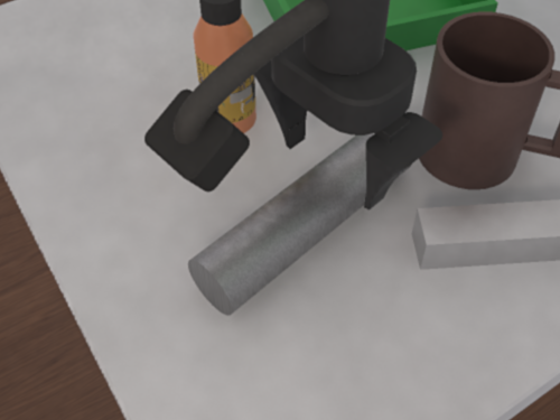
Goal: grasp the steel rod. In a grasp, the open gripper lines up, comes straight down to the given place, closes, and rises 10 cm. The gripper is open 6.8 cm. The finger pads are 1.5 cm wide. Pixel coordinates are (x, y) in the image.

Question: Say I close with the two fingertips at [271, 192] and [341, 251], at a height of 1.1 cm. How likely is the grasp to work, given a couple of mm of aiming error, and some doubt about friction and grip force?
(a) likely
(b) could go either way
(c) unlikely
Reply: b
